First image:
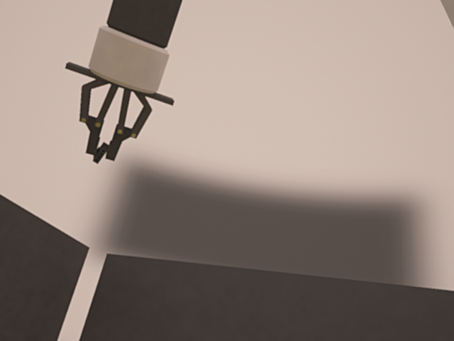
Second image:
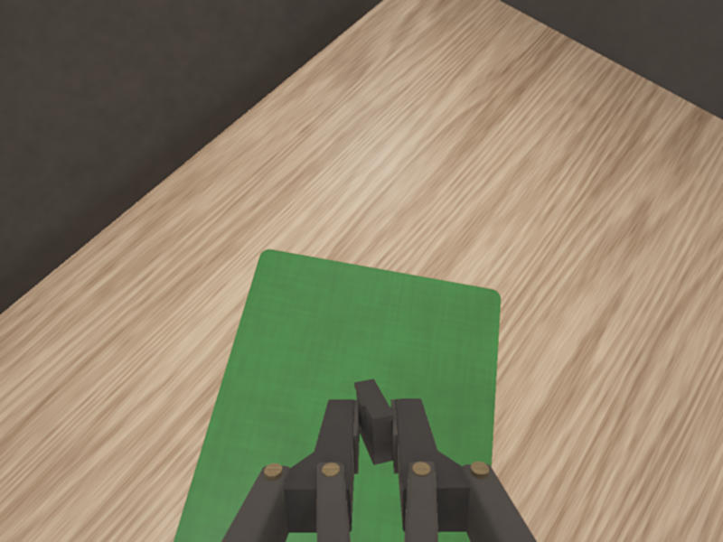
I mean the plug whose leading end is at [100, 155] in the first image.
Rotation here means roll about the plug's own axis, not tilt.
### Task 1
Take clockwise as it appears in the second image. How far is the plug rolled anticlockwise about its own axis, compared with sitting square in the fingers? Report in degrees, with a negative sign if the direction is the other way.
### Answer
17
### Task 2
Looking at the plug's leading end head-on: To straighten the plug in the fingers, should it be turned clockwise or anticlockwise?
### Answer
Anticlockwise
